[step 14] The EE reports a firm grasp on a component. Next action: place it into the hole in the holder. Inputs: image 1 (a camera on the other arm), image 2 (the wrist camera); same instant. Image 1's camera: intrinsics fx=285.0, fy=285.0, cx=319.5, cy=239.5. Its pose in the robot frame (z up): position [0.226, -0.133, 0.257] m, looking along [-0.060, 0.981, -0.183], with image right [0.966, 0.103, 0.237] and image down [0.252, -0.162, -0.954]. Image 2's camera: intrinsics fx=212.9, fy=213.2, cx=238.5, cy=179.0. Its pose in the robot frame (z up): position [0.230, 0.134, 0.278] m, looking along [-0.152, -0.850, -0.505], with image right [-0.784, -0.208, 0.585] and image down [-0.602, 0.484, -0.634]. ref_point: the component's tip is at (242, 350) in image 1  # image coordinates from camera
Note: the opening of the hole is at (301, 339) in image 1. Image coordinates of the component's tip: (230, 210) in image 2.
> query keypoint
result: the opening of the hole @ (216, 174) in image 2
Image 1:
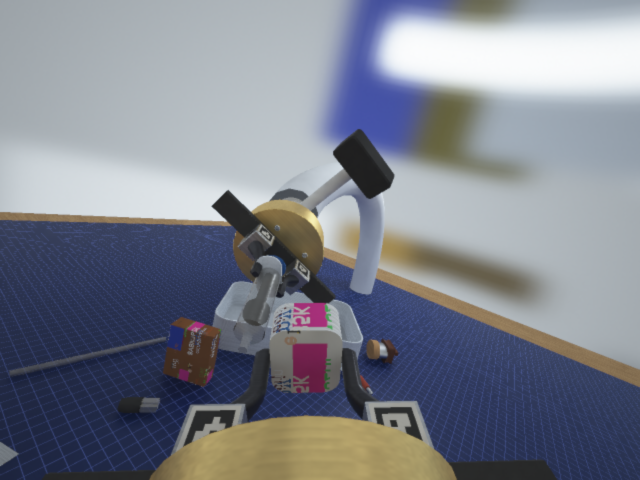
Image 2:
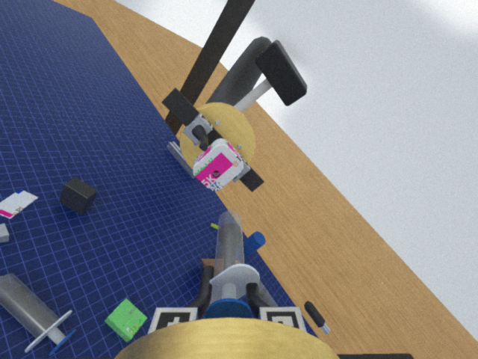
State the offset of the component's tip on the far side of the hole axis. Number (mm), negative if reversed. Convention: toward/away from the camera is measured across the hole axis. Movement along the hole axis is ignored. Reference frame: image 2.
31.5
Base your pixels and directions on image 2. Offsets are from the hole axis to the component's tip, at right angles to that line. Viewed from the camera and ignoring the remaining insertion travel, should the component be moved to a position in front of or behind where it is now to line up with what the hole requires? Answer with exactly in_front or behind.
in_front
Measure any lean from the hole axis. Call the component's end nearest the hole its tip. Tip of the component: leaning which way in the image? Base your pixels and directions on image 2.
Right
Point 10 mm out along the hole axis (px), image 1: (302, 324)
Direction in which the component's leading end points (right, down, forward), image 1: [-0.02, 0.39, -0.92]
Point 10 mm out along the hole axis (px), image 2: (216, 179)
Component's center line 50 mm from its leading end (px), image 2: (229, 255)
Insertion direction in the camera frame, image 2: [-0.10, -0.43, 0.90]
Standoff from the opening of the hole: 6.0 mm
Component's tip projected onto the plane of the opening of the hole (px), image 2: (229, 206)
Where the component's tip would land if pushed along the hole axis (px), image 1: (240, 359)
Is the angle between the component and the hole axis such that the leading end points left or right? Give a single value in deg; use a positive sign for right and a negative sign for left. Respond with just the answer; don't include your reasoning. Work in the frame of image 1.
-4
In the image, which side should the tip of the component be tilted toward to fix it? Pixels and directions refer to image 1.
Right
